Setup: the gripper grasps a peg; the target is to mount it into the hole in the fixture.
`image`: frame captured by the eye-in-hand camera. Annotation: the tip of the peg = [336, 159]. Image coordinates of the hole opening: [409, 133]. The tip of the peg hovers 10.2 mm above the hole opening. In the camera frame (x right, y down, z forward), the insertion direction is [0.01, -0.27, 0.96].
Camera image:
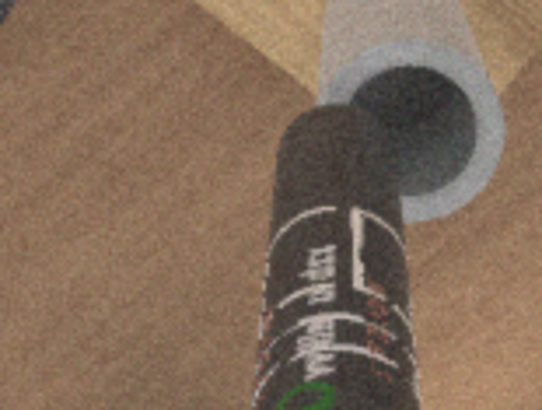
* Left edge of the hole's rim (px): [341, 138]
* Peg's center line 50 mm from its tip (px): [336, 386]
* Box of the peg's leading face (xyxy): [276, 103, 396, 213]
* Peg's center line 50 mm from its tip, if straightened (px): [332, 328]
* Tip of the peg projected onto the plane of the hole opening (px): [337, 136]
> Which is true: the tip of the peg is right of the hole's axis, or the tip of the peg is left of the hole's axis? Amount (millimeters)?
Left, 9.5 mm
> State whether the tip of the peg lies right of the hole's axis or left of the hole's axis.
Left
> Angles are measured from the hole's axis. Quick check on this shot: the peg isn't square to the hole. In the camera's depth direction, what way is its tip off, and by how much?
Toward the camera, 7°
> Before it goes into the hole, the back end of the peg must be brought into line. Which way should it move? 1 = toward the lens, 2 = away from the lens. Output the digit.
1
